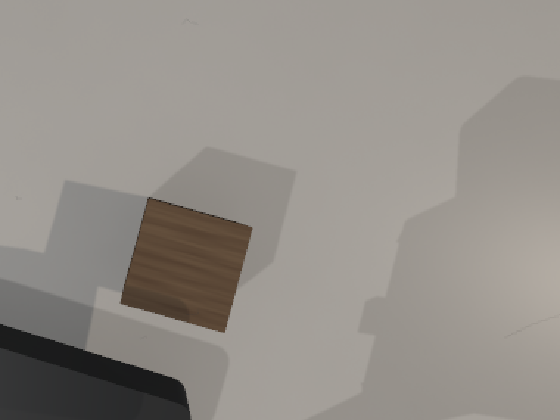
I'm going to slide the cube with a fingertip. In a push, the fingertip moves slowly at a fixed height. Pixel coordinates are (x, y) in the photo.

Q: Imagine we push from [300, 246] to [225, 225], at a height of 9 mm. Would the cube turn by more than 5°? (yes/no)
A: yes
